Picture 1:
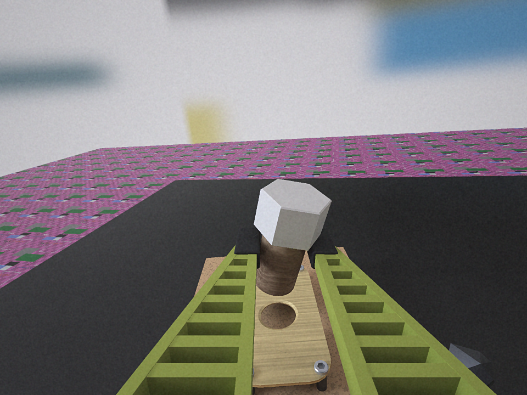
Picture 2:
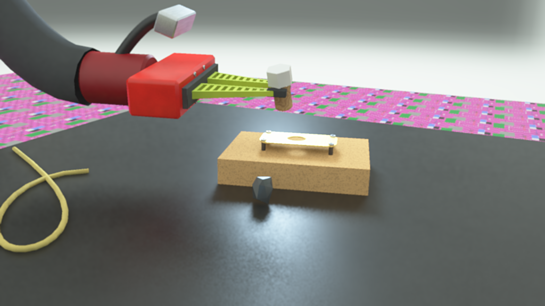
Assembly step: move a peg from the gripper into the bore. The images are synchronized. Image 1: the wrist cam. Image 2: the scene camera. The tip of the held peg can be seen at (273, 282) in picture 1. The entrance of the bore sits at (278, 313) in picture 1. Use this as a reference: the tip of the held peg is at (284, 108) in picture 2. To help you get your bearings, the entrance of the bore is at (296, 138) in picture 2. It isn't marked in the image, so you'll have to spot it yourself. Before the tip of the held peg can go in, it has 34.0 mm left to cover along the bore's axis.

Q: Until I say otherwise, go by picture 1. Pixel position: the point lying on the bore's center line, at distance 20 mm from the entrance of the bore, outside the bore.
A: (275, 285)
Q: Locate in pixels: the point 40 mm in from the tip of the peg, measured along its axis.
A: (292, 211)
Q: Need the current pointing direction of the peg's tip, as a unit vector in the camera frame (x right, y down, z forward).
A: [-0.18, 0.87, 0.46]
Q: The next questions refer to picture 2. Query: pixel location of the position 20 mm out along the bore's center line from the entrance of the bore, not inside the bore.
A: (297, 121)
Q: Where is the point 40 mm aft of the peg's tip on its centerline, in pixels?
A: (279, 75)
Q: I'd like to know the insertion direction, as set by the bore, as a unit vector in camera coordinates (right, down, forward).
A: [-0.02, 0.96, 0.29]
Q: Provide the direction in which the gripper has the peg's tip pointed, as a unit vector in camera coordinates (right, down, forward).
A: [0.14, 0.85, 0.51]
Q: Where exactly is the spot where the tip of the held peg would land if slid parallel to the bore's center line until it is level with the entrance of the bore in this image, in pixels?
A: (283, 137)
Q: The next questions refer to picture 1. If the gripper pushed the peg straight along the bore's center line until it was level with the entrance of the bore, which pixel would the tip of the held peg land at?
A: (278, 336)
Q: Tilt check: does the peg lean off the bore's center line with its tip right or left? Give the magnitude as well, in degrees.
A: Left, 15°
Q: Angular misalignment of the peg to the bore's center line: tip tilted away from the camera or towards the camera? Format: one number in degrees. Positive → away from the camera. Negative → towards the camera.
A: 7
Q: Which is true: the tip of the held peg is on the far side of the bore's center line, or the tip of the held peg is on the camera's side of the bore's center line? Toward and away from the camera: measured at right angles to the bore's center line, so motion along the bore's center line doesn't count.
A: Camera's side
